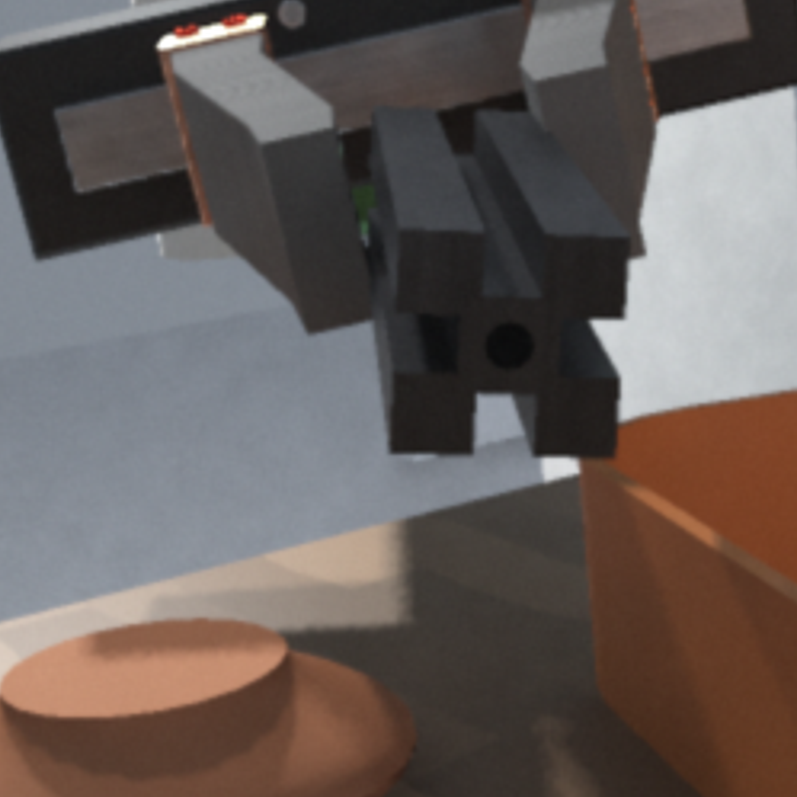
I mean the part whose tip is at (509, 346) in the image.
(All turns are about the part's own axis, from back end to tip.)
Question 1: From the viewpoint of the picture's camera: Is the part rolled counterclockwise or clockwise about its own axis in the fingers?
clockwise

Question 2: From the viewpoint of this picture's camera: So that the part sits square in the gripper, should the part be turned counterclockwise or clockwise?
counterclockwise

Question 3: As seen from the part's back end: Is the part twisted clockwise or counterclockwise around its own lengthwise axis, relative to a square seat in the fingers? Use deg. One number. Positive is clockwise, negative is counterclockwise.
-15
